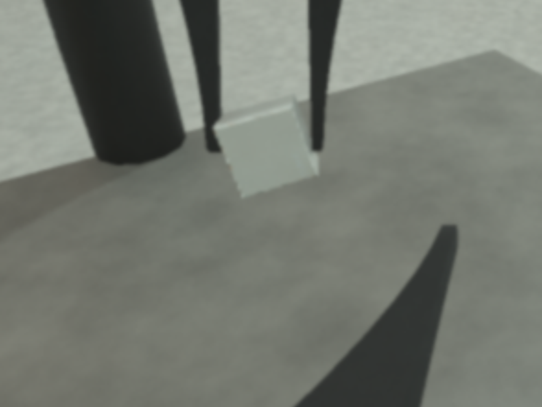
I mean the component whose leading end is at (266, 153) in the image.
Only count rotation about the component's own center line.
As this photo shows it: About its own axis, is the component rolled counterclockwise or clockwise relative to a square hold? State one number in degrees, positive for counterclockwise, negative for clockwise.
17.0
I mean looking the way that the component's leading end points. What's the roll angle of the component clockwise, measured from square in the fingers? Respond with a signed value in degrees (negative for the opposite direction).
17.0
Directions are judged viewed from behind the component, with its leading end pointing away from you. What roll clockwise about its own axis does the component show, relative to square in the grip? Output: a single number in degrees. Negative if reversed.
17.0
